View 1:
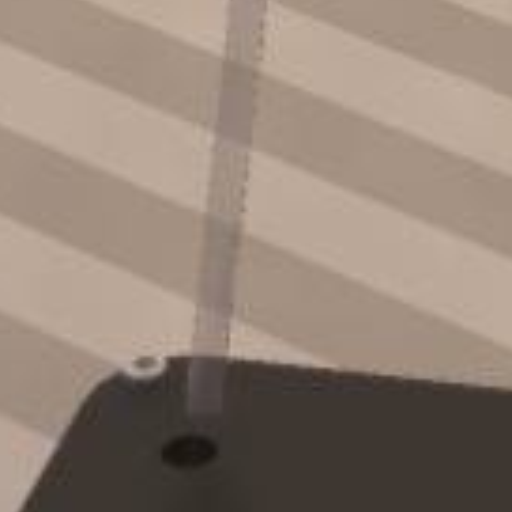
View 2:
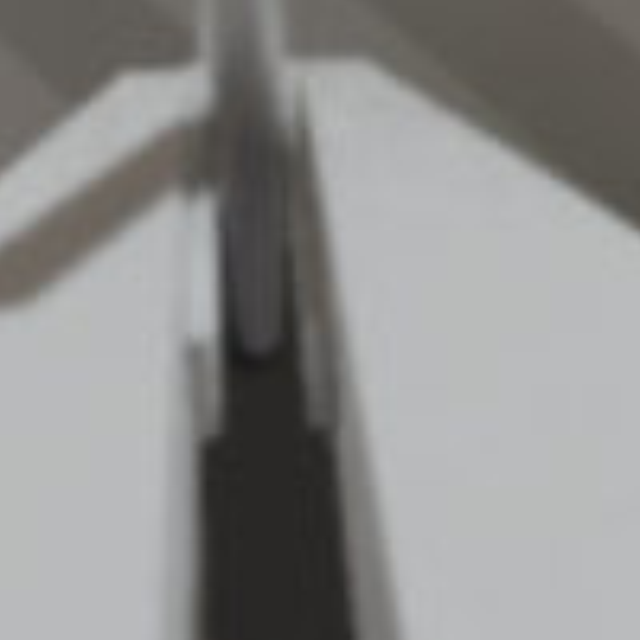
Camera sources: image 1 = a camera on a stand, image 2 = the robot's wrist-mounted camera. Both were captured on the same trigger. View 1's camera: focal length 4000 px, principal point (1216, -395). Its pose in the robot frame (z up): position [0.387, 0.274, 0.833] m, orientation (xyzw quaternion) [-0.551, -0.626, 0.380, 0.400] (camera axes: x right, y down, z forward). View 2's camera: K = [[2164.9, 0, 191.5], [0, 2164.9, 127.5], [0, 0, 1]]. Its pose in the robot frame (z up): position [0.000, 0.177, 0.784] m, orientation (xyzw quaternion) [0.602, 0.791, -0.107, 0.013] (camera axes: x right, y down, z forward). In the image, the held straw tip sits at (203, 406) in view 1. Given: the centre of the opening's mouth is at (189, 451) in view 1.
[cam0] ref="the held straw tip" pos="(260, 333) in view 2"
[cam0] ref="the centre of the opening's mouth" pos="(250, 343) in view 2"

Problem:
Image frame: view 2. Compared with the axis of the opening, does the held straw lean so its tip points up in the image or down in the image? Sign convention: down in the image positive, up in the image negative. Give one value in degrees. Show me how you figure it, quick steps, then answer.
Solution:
Tip at (260, 333)
50 mm back along its center line: (255, 266)
If it were straight, that would be at (191, 298)
The difference has a component of 32.2 px up in the image
At about 11.6 px/mm, that's 32.2 / 11.6 = 2.8 mm
Its tail end leans asin(2.8 / 50) = 3° that way, so its tip points down in the image
So: +3
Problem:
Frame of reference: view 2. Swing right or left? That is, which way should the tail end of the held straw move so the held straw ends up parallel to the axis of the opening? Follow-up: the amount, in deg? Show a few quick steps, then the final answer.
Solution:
Tip at (260, 333)
50 mm back along its center line: (255, 266)
If it were straight, that would be at (191, 298)
The difference has a component of 63.5 px right
At about 11.51 px/mm, that's 63.5 / 11.51 = 5.5 mm
Its tail end leans asin(5.5 / 50) = 6° that way, so its tip points left
So: 6 deg left
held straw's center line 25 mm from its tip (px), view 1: (224, 219)
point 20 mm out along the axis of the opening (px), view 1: (186, 308)
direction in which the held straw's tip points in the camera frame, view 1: [-0.18, 0.93, 0.31]
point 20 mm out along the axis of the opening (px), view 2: (227, 331)
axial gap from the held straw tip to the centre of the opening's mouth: 5.9 mm
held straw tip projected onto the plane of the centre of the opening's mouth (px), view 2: (266, 337)
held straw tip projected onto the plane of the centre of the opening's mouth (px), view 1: (204, 447)
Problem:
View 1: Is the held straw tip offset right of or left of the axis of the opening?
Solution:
right
